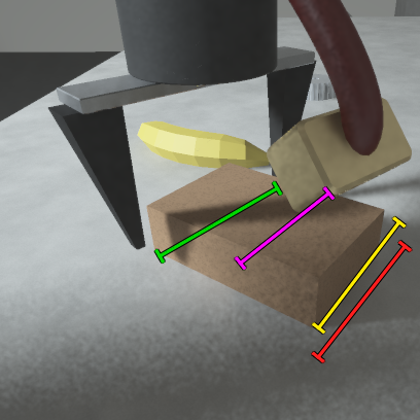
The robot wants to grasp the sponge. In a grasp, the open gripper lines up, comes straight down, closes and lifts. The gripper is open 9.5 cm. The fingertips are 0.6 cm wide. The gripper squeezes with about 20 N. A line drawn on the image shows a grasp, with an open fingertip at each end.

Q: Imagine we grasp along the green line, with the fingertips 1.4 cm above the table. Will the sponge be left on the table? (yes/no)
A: no
